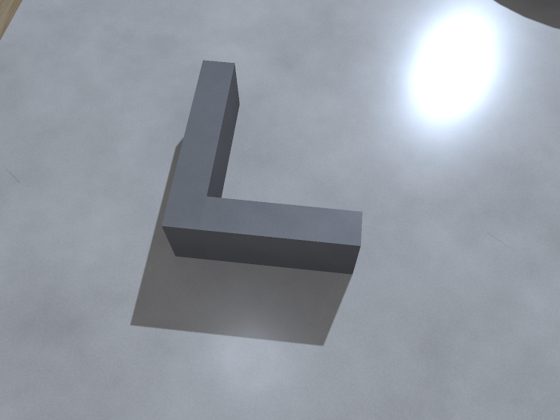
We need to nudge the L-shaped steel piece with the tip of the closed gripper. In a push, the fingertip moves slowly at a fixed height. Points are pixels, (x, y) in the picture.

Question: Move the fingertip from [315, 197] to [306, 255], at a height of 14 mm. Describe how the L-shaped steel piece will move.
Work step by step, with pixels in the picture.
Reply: In the picture, it goes mostly down.
The center of mass is at [236, 188].
The push's line passes right of the center of mass.
Pushing down, right of the center of mass, turns it clockwise.
Answer: It slides, and turns clockwise by about 20° (seen from above).
